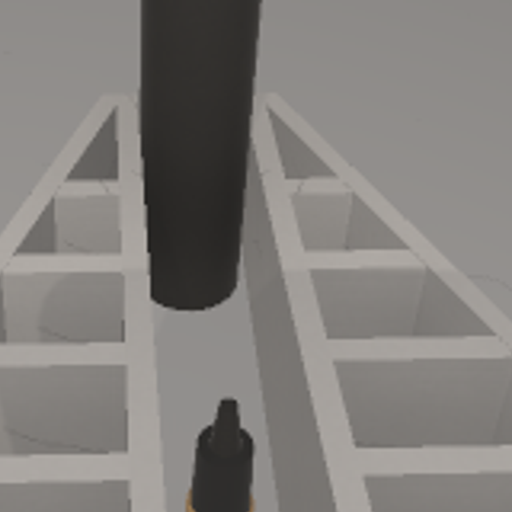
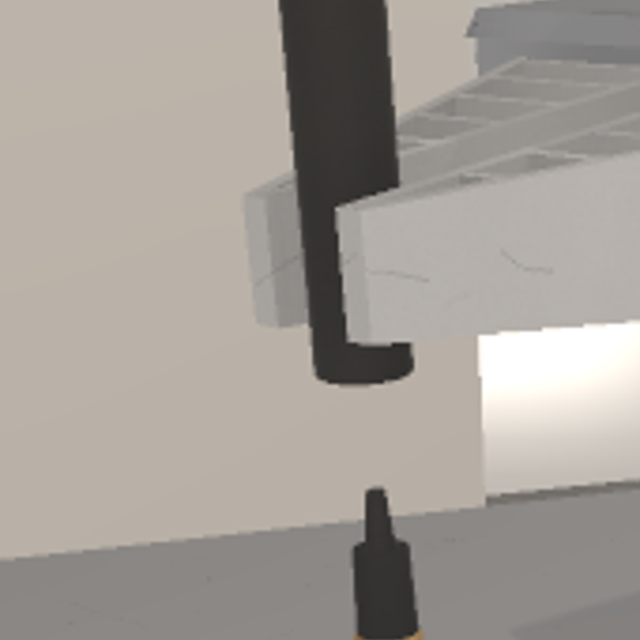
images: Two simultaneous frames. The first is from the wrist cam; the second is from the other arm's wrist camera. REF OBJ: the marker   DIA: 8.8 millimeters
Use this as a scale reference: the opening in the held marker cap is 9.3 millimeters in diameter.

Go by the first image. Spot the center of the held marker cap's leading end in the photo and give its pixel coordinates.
(187, 277)
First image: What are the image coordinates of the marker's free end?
(228, 405)
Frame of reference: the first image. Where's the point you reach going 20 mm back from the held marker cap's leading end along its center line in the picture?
(193, 152)
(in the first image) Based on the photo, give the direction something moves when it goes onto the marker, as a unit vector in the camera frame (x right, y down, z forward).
[-0.01, 0.80, 0.60]
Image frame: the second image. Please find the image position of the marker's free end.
(375, 490)
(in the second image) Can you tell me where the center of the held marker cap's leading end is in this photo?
(364, 373)
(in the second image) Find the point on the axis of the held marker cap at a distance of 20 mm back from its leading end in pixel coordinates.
(350, 215)
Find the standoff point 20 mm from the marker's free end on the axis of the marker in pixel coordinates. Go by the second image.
(363, 344)
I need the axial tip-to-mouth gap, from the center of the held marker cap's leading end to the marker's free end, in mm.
18.1
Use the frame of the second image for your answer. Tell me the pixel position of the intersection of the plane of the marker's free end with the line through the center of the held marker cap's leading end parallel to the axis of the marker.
(375, 508)
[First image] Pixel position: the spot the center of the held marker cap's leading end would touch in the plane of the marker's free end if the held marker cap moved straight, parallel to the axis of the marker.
(182, 374)
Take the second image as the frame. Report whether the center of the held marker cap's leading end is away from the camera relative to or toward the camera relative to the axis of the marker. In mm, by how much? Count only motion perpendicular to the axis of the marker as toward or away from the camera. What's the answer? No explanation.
8.1 mm toward
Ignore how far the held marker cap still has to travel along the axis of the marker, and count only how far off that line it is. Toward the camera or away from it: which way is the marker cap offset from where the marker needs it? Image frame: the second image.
Toward
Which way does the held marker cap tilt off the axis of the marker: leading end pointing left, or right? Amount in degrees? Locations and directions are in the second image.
0.0 degrees
